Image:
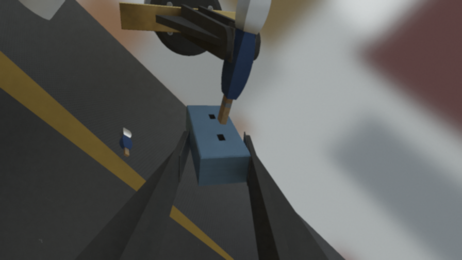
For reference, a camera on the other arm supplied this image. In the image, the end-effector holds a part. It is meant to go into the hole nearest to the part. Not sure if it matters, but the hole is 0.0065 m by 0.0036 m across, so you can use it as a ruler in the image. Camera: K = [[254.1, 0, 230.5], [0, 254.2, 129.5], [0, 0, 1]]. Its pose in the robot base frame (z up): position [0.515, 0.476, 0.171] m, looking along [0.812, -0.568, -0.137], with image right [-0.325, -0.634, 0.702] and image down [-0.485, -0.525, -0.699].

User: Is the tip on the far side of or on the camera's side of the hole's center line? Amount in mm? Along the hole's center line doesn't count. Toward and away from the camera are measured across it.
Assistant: far side, 0.3 mm

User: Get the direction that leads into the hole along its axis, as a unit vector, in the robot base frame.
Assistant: [0.00, -0.65, -0.76]

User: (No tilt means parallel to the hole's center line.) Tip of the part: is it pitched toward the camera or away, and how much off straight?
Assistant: Toward, 2°

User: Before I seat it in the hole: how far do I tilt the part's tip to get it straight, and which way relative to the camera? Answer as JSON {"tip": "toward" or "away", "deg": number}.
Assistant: {"tip": "away", "deg": 2}

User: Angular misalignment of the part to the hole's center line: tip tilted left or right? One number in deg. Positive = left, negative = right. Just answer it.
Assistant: 8

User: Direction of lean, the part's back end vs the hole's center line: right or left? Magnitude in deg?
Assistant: right, 8 degrees

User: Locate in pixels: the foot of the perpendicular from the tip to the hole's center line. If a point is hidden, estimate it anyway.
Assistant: (222, 122)

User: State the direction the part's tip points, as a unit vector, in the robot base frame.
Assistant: [0.01, -0.54, -0.84]

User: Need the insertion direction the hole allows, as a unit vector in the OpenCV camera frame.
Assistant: [-0.12, 0.87, 0.47]

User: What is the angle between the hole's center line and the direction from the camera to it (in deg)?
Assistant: 60 degrees

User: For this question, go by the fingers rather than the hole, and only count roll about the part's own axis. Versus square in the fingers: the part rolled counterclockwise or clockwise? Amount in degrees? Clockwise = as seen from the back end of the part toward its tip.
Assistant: Unclear from this view: somewhere between 19 degrees clockwise and 19 degrees counterclockwise. I'd look again from closer, or from another side.

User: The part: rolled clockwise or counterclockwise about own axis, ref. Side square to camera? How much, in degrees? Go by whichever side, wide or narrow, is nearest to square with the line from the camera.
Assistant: Unclear from this view: probably between 7 degrees clockwise and 32 degrees counterclockwise. I'd look again from closer, or from another side.

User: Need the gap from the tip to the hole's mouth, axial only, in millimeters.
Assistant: 8.8 mm

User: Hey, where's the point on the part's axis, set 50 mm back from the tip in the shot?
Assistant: (249, 16)

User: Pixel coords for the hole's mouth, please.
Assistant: (221, 137)

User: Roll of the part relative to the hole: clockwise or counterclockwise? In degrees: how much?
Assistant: Unclear from this view: somewhere between 21 degrees clockwise and 18 degrees counterclockwise. I'd look again from closer, or from another side.

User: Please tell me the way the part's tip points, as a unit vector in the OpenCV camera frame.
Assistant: [-0.25, 0.87, 0.43]

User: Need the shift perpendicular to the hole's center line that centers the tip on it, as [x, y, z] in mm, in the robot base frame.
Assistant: [-0.6, -0.4, 0.3]

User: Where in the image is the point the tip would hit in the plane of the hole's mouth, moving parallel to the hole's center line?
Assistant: (219, 136)

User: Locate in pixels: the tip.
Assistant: (221, 121)
